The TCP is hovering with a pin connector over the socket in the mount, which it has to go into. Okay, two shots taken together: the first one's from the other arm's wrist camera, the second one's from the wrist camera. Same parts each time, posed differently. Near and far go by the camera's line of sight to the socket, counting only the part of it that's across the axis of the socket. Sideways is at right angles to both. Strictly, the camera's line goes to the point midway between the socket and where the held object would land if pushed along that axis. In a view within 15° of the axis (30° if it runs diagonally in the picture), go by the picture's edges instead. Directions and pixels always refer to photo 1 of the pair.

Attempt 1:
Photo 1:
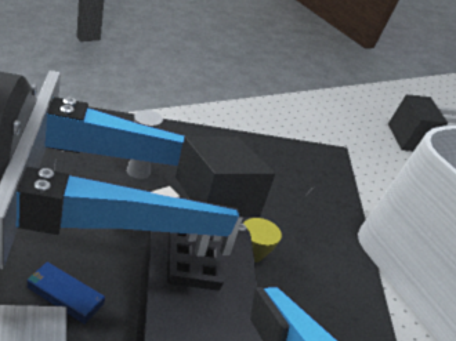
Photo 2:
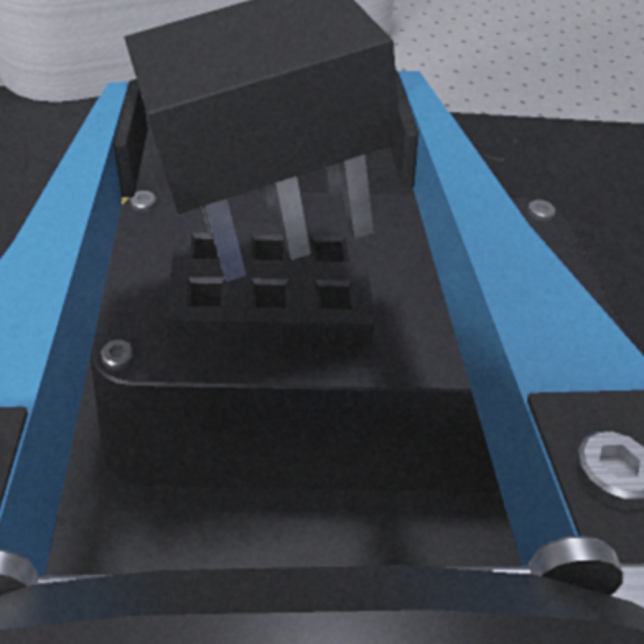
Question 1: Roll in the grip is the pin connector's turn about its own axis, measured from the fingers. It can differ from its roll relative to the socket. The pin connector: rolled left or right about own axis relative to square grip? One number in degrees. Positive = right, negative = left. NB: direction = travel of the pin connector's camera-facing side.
15

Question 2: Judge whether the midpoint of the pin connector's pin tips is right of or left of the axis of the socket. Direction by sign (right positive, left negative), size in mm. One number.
1.0

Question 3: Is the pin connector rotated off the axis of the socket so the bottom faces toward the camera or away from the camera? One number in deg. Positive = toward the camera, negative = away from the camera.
11

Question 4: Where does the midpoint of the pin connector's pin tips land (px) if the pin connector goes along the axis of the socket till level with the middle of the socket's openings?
[197, 254]

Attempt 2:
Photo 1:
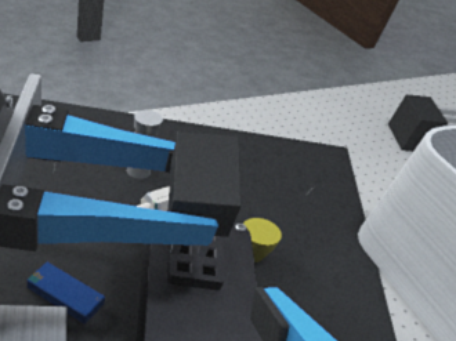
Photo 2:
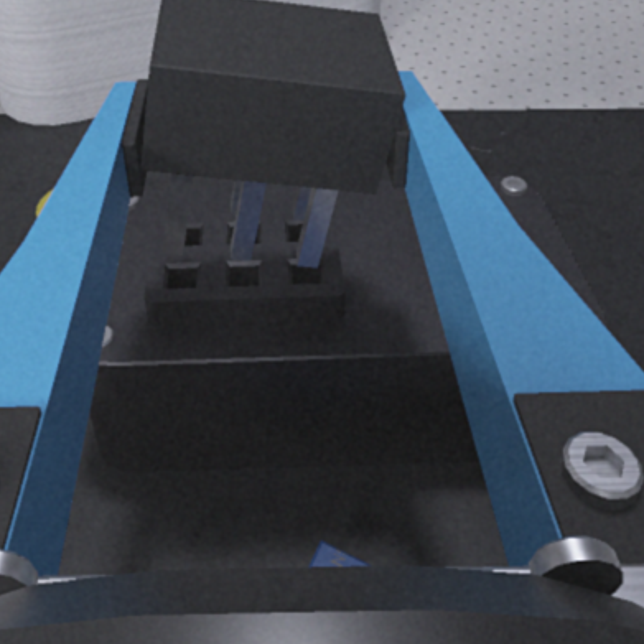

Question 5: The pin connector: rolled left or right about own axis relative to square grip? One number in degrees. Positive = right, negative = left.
1

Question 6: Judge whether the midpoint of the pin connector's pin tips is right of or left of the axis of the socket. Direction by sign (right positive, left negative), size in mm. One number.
-6.4

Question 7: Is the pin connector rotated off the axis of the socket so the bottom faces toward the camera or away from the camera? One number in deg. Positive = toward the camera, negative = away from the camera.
-11

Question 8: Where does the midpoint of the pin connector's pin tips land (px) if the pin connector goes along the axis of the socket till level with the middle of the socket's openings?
[183, 248]
